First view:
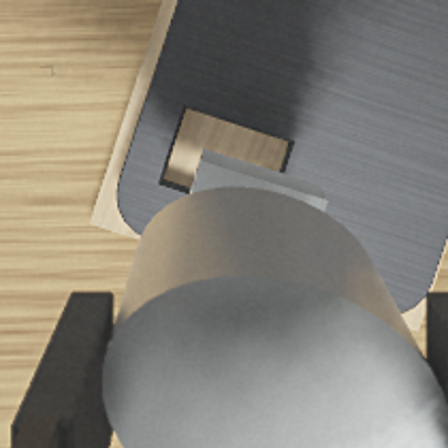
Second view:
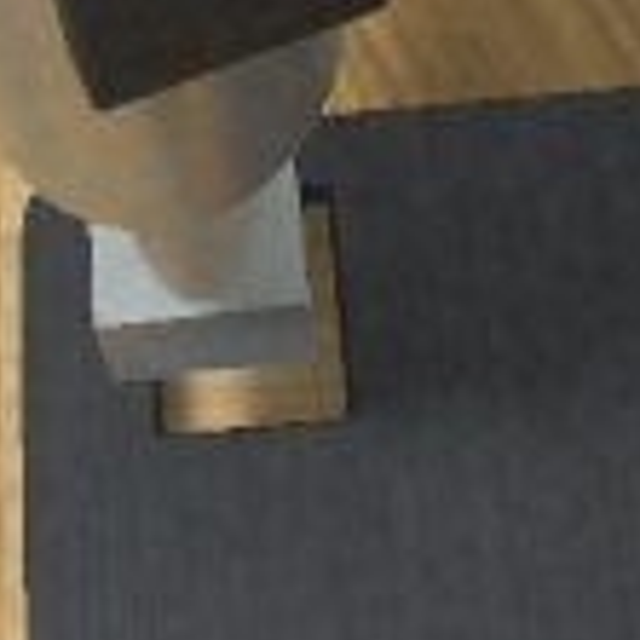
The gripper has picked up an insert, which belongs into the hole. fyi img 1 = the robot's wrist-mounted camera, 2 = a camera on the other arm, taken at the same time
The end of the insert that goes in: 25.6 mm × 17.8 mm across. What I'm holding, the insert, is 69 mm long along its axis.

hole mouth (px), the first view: (226, 162)
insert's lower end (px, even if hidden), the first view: (248, 205)
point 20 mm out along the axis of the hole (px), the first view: (227, 187)
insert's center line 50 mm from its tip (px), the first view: (265, 324)
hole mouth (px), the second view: (246, 306)
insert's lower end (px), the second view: (206, 252)
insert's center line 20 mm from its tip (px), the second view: (179, 125)
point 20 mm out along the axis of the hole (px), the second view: (226, 200)
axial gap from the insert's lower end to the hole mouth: 19.9 mm
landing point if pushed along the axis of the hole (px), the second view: (228, 354)
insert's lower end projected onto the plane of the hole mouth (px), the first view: (244, 178)
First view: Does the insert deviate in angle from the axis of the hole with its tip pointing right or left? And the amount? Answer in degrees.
0 deg
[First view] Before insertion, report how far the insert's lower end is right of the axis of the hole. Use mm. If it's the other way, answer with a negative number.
4.0
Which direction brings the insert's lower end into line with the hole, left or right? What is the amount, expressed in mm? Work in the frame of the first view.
left, 4.0 mm
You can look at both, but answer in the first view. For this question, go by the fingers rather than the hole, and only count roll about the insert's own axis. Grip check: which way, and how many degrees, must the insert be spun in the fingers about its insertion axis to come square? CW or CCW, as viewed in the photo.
CCW 17°
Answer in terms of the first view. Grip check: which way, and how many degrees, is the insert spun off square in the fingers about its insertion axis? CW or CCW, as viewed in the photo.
CW 17°
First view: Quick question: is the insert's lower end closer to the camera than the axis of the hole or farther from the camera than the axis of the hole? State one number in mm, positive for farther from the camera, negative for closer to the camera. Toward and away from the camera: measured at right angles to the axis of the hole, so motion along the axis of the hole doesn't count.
4.2
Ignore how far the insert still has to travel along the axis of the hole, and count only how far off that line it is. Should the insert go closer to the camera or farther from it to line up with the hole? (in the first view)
Closer
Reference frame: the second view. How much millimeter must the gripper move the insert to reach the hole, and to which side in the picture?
2.7 mm to the right
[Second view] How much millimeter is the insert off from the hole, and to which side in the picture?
2.7 mm to the left
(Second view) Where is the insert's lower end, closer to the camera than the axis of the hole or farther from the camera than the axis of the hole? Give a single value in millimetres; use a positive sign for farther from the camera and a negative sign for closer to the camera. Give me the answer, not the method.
-5.1
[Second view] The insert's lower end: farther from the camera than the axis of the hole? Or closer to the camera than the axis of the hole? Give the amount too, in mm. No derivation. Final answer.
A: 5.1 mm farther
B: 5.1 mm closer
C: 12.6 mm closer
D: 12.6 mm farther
B
